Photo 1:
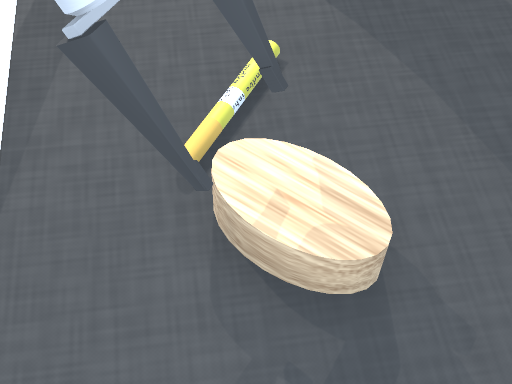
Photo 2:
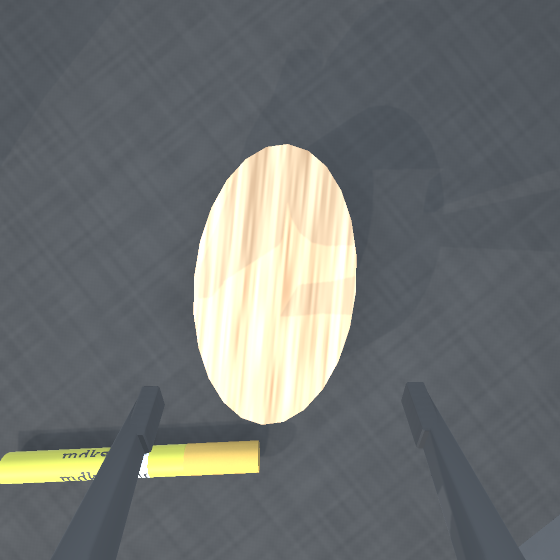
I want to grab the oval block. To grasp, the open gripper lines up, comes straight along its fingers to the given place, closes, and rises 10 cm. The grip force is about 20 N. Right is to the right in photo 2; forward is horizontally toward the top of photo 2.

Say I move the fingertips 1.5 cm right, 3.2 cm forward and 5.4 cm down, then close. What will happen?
A finger hits the oval block on the way in.

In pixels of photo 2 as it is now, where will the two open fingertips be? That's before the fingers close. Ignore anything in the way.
(227, 297) and (398, 294)
